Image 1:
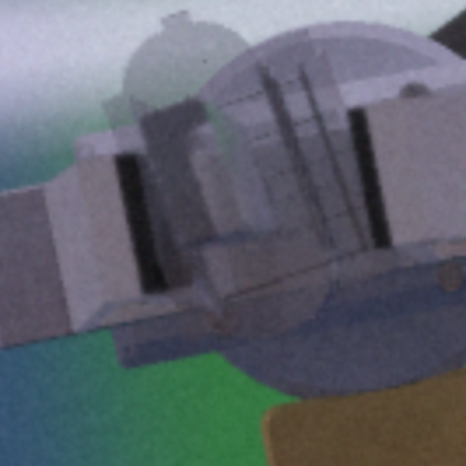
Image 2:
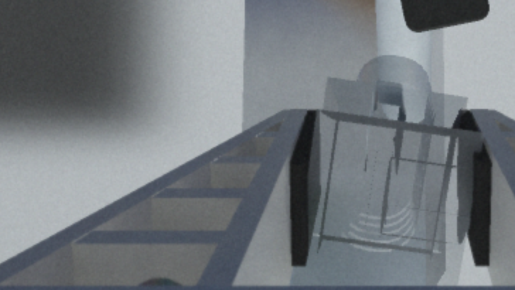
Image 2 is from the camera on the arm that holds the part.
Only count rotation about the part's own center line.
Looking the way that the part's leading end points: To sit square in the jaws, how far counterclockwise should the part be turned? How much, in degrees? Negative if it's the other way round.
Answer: 8
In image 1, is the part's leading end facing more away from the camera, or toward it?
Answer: Toward
